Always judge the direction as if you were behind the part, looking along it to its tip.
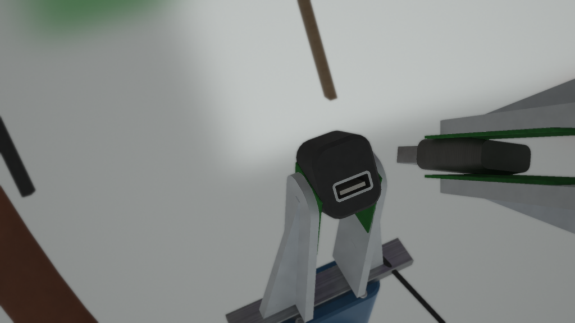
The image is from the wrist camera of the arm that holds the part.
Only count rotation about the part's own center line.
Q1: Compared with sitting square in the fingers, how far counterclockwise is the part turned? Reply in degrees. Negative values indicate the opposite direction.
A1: -6
